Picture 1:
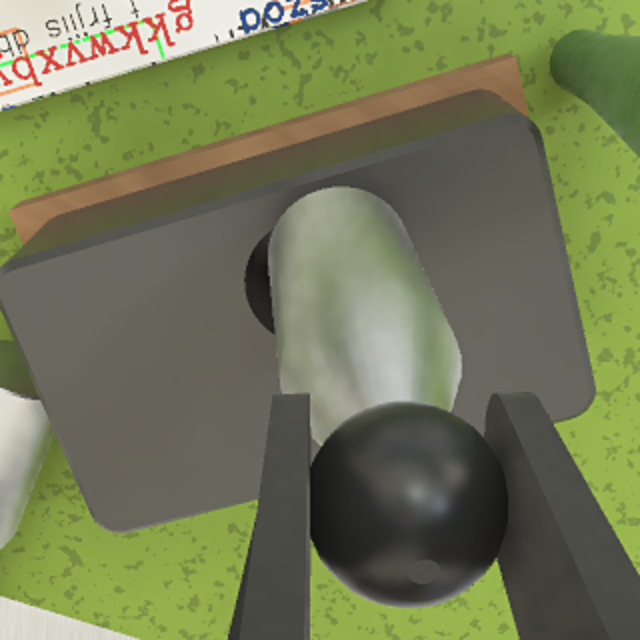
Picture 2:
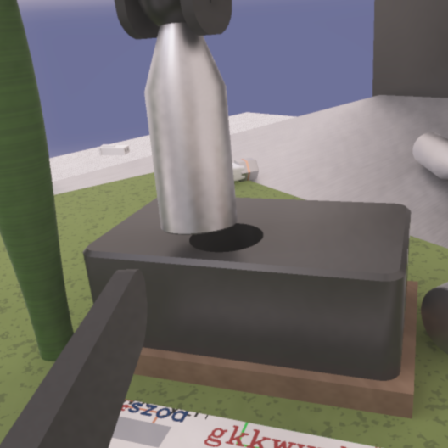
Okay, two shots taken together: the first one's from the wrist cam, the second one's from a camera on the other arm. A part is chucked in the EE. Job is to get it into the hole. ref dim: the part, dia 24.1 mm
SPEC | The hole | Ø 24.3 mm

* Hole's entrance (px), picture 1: [312, 283]
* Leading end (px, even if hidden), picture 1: [338, 253]
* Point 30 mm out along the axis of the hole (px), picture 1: [311, 347]
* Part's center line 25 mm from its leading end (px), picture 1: [355, 319]
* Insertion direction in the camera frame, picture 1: [0.02, -0.36, 0.93]
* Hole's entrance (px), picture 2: [226, 236]
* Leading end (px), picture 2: [199, 225]
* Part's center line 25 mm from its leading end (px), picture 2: [191, 145]
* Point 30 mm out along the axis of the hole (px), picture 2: [218, 145]
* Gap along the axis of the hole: 6.0 mm
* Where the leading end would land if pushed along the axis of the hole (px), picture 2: [201, 242]
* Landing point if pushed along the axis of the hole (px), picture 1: [337, 243]
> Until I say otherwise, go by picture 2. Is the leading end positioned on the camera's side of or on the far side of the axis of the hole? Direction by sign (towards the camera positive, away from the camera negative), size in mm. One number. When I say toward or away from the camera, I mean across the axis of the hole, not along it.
2.8
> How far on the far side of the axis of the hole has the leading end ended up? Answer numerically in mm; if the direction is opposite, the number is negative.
-2.8
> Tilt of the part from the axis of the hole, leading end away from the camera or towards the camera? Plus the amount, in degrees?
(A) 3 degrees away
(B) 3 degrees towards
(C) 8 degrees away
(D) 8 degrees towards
D
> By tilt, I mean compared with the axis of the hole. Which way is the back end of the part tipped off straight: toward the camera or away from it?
The back end is tipped away from the camera.
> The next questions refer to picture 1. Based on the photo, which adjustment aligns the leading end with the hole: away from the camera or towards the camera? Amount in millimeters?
7.3 mm away
